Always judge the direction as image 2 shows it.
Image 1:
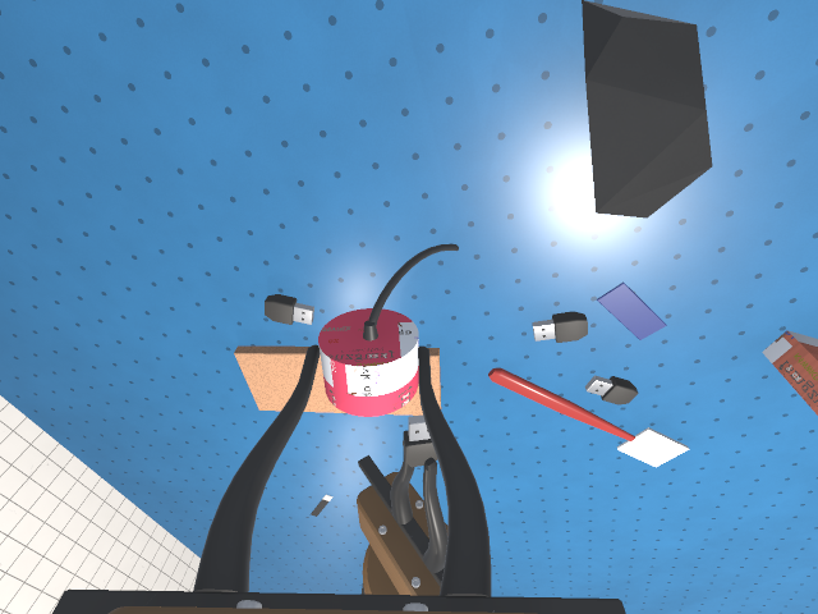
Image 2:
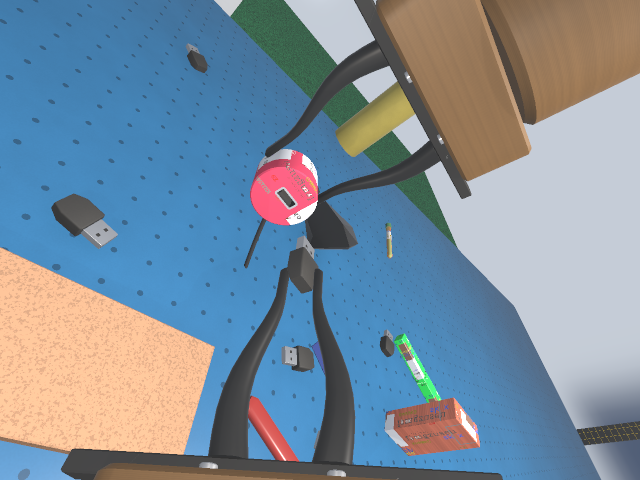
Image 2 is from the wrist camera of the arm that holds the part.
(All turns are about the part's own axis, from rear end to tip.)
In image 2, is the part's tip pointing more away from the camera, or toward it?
away
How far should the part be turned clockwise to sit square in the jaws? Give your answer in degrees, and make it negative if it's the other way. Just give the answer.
26
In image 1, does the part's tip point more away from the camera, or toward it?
toward
